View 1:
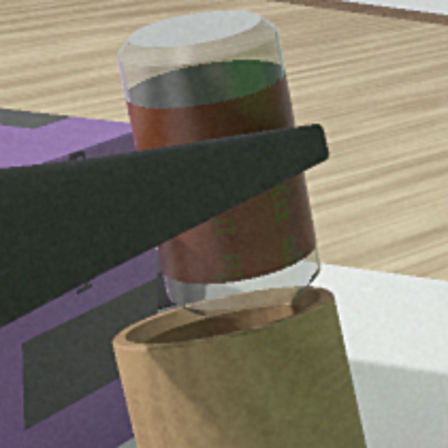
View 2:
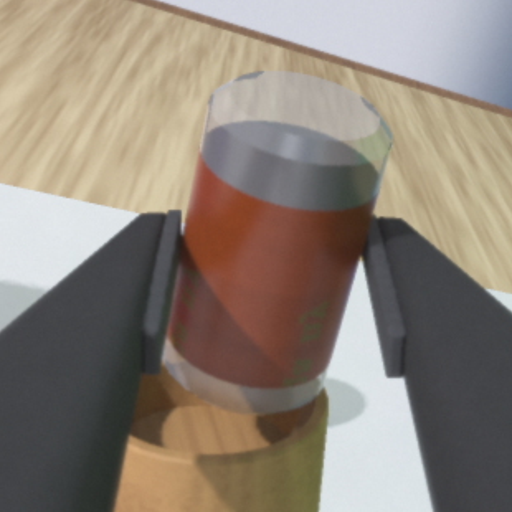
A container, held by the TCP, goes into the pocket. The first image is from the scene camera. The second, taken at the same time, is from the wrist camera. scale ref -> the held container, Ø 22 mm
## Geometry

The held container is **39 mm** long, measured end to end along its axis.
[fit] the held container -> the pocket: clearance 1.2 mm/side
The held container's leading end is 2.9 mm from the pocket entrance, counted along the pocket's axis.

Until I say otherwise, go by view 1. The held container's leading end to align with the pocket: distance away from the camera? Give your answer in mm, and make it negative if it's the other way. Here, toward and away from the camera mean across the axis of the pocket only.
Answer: 1.9
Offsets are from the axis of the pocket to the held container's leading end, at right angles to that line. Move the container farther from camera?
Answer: Yes
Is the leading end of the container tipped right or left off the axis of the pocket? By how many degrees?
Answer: 1° left
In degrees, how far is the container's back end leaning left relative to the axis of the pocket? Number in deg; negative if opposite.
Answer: -1
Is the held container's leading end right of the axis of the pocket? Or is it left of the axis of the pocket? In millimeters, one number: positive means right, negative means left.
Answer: 4.0
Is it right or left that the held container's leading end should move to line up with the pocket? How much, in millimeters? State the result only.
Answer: 4.0 mm left
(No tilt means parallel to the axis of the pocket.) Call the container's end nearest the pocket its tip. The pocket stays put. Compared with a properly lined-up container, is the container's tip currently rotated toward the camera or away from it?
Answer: The tip is rotated 11° away from the camera.
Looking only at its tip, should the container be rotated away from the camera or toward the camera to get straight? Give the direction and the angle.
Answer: Toward the camera, 11°
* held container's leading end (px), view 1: (247, 292)
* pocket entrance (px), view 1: (223, 315)
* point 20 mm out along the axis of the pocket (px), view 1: (193, 180)
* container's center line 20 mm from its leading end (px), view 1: (221, 160)
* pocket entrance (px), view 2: (208, 393)
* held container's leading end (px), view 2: (241, 370)
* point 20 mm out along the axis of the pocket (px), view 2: (215, 255)
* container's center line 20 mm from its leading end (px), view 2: (271, 243)
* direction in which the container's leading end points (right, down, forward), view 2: [-0.22, 0.85, 0.49]
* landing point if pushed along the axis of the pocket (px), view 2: (240, 389)
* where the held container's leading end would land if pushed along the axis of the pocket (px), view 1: (251, 311)
